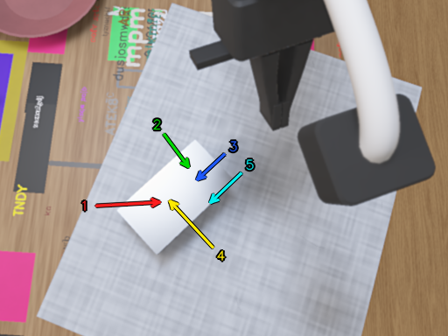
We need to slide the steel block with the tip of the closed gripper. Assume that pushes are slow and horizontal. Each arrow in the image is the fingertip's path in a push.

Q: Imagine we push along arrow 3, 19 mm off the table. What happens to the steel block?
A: It slides along with almost no turn.
